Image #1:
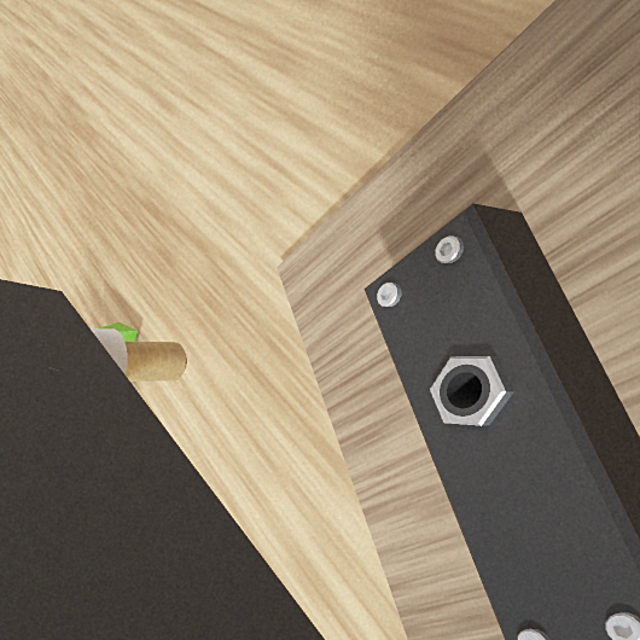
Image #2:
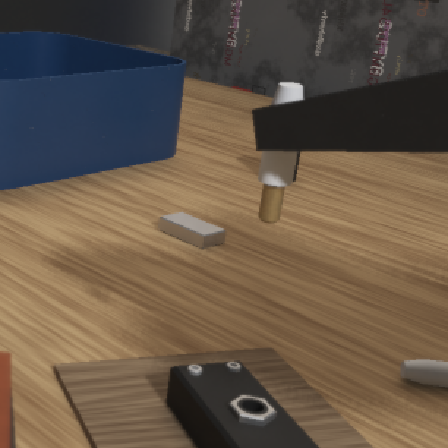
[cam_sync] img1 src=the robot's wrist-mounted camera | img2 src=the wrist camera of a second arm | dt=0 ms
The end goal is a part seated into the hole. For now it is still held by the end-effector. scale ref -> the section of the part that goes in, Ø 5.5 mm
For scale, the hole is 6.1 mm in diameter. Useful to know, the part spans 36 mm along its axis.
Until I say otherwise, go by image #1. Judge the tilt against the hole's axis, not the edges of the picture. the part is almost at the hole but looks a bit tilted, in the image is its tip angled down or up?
its tip is angled up.

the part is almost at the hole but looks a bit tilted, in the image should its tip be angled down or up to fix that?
its tip should be angled down.

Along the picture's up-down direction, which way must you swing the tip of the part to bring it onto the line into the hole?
Downward

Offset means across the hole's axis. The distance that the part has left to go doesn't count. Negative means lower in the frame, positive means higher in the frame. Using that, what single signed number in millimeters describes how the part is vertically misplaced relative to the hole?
+2.7 mm

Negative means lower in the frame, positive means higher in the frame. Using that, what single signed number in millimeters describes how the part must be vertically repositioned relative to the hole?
-2.7 mm

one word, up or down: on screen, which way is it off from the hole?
up

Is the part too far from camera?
Yes

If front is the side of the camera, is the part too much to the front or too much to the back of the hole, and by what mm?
Too much to the back, 4.0 mm.

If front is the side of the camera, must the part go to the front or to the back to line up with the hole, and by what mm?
To the front, 4.0 mm.
